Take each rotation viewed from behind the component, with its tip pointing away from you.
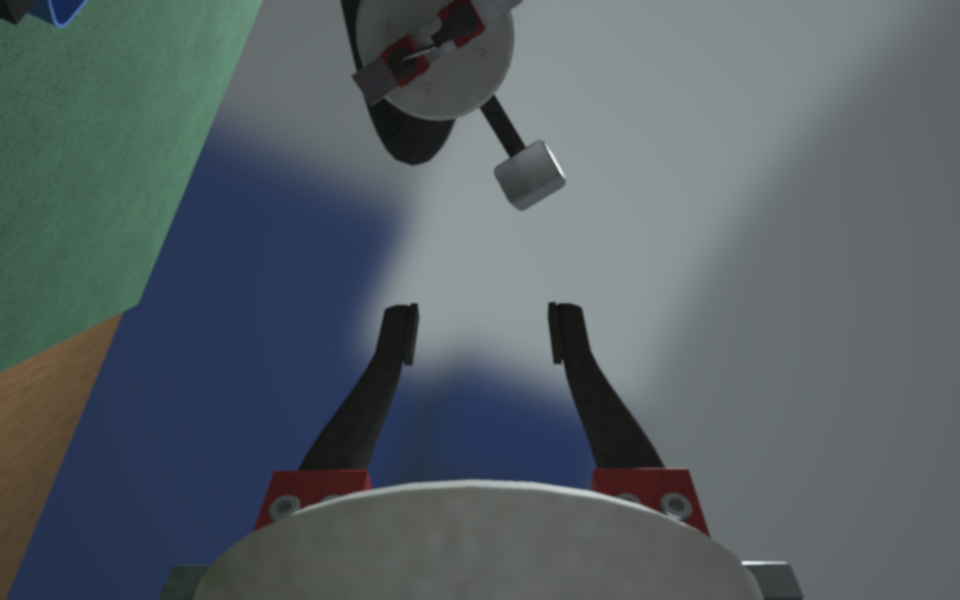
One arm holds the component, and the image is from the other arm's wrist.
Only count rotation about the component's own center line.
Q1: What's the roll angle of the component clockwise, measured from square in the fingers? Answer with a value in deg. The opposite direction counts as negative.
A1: -13.9
